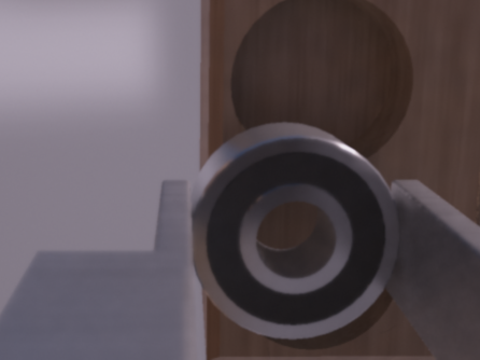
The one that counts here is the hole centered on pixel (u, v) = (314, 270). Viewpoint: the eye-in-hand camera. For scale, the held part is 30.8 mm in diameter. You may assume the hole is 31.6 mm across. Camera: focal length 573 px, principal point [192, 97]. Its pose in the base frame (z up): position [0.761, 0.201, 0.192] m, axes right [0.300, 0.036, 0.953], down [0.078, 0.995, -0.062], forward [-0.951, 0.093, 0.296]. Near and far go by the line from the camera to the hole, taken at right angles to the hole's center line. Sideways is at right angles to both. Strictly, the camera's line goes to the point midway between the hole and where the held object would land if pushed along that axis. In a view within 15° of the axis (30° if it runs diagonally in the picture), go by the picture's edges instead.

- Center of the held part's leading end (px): [282, 215]
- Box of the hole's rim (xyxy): [228, 187, 400, 349]
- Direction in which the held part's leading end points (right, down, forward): [-0.03, -0.13, 0.99]
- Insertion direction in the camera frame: [-0.01, -0.16, 0.99]
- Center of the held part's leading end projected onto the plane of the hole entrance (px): [274, 198]

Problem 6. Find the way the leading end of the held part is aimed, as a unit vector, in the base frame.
[-0.96, -0.03, 0.28]

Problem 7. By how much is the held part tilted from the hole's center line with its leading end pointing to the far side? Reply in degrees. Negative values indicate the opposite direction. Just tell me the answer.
1

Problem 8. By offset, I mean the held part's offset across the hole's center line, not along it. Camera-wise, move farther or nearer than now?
Farther

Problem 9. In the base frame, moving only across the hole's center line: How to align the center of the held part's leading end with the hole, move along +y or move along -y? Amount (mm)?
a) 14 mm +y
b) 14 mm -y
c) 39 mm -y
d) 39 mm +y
a

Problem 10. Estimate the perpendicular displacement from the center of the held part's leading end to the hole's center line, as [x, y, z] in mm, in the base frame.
[1.1, 13.8, 7.1]

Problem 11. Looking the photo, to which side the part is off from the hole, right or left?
Left

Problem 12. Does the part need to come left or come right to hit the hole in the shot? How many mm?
Right, 1 mm

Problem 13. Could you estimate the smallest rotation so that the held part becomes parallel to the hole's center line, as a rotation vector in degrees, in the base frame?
[1, 1, 2]
